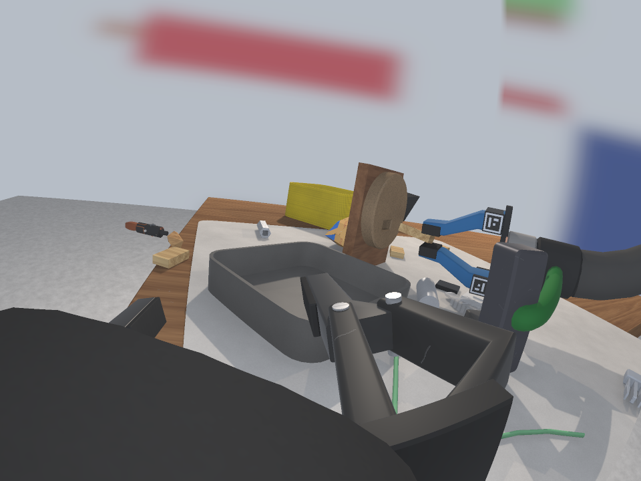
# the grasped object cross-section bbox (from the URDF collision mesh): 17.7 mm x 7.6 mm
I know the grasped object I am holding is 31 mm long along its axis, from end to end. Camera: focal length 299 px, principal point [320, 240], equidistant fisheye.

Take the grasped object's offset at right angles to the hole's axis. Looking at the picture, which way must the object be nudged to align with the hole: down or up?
Down

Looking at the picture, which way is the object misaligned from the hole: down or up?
Up

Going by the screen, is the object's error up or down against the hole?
The error is up on the screen.

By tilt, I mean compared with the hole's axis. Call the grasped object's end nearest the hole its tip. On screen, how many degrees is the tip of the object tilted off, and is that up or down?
5.8°, up

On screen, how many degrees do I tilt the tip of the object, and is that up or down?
5.8°, down

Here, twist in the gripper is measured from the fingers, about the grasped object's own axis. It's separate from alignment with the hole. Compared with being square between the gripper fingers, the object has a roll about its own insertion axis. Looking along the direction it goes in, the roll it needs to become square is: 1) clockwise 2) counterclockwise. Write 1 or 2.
2
